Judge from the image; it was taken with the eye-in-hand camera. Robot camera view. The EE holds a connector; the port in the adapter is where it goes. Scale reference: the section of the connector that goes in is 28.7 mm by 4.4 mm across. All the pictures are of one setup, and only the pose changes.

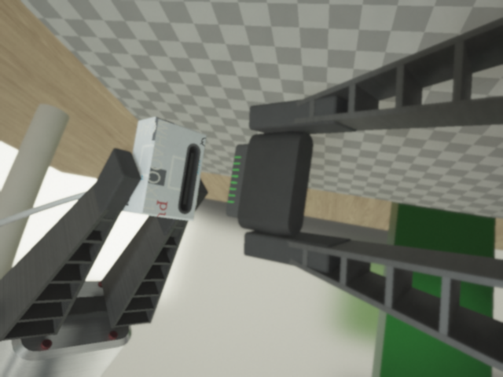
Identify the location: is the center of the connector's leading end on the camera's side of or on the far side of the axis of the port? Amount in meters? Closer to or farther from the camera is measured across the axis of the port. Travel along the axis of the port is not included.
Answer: 0.002 m to the far side

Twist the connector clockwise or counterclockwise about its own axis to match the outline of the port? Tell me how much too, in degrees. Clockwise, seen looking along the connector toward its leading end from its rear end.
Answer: 0°

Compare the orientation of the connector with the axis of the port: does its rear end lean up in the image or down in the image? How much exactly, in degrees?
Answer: 1° down

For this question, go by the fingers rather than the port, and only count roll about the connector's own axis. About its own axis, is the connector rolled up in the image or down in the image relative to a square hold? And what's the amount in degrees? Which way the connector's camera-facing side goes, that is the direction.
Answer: 9° up
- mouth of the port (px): (189, 178)
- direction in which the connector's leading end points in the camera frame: [-0.73, -0.05, 0.68]
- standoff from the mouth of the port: 0.027 m

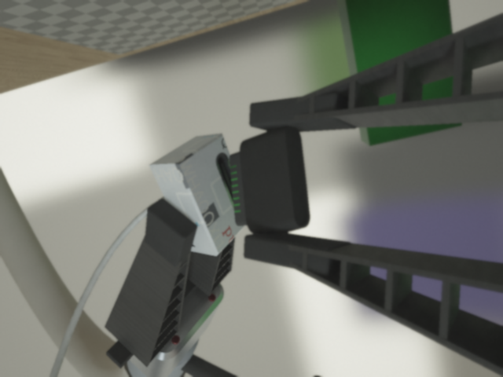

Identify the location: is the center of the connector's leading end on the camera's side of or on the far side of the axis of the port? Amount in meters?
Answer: 0.002 m to the camera's side

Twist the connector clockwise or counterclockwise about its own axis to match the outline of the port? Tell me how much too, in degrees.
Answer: 31° counterclockwise

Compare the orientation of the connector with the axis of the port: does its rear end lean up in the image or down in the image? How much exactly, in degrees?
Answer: 9° up

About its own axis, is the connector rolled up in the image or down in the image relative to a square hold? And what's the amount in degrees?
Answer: 1° down
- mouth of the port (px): (232, 188)
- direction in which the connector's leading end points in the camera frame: [-0.67, 0.14, 0.73]
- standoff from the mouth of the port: 0.004 m

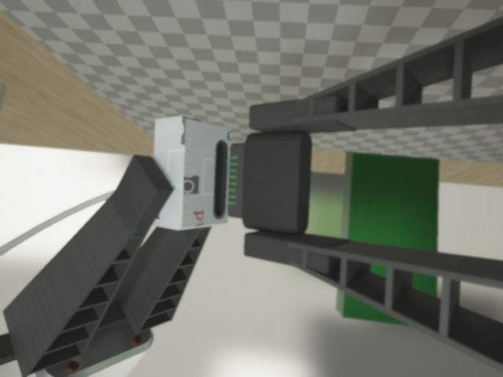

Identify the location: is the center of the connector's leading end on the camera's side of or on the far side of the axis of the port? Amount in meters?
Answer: 0.000 m

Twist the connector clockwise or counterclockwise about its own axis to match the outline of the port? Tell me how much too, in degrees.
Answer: 0°

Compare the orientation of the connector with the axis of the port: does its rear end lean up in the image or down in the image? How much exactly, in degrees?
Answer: 0°

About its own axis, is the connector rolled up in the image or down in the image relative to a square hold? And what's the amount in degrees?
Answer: 0°
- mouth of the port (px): (220, 179)
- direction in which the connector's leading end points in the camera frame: [-0.80, -0.05, 0.60]
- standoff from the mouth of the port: 0.006 m

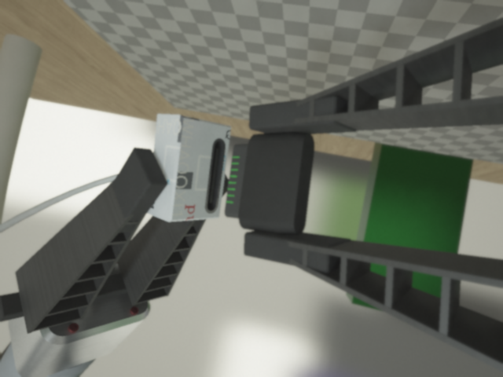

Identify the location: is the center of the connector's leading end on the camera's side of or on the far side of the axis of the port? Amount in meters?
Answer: 0.002 m to the camera's side

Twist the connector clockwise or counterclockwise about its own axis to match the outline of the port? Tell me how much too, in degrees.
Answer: 9° counterclockwise

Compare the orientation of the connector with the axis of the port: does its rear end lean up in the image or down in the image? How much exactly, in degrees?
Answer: 7° up

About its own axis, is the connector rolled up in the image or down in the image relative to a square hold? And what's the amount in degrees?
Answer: 9° up
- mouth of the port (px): (215, 176)
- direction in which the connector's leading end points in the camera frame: [-0.80, -0.05, 0.60]
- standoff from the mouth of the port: 0.012 m

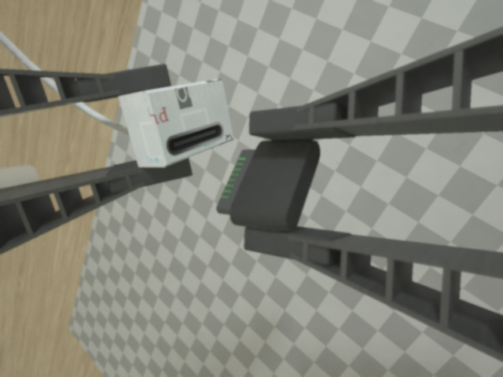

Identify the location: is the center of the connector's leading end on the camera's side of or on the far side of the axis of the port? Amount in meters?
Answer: 0.006 m to the far side

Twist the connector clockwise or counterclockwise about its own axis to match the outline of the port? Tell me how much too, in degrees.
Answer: 38° clockwise

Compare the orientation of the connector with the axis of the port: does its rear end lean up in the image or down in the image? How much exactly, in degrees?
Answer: 0°

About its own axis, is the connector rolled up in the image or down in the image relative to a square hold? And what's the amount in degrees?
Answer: 32° up
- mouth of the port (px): (197, 137)
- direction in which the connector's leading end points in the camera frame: [-0.80, -0.05, 0.60]
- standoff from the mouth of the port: 0.012 m

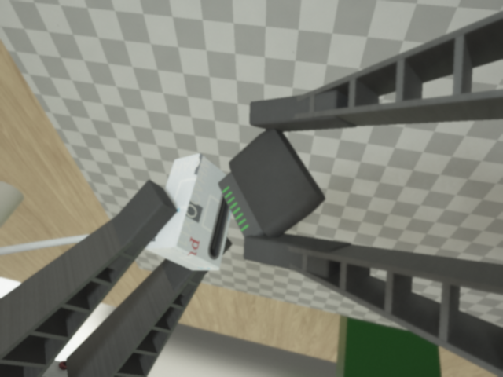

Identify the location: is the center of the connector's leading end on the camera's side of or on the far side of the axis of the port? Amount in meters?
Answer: 0.007 m to the camera's side

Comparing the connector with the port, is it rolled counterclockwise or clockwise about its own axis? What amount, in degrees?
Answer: 20° counterclockwise

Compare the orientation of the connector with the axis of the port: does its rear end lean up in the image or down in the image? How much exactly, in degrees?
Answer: 29° up

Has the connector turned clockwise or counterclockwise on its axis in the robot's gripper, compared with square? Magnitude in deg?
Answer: 11° clockwise
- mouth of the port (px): (220, 222)
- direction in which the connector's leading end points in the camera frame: [-0.72, 0.59, 0.37]
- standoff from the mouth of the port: 0.013 m

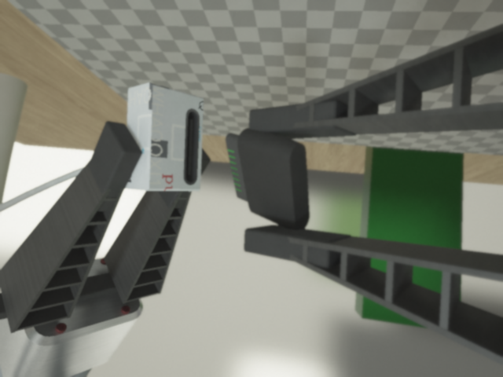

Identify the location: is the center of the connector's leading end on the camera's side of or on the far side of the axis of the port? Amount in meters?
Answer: 0.004 m to the far side

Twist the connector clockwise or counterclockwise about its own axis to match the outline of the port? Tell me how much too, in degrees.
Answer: 31° clockwise

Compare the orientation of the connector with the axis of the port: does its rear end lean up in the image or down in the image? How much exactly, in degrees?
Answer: 14° down

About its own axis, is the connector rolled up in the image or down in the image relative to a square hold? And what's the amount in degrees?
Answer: 31° down
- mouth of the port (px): (191, 147)
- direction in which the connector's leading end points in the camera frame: [-0.72, -0.29, 0.63]
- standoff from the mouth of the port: 0.020 m

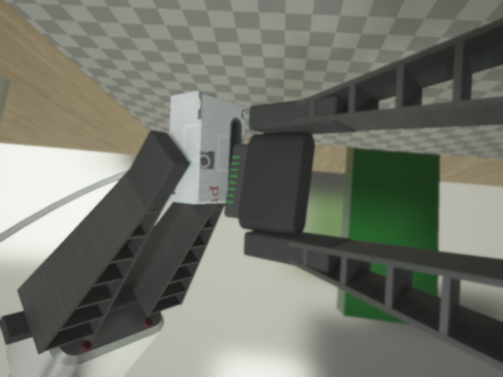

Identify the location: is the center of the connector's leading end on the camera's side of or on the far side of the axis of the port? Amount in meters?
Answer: 0.005 m to the camera's side

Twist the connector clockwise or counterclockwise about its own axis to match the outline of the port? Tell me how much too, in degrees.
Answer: 9° counterclockwise

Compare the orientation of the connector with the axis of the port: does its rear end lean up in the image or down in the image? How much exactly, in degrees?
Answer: 0°

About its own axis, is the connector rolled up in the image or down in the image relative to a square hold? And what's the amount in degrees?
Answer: 9° up
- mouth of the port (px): (234, 157)
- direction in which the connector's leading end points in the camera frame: [-0.80, -0.05, 0.60]
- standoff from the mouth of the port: 0.003 m
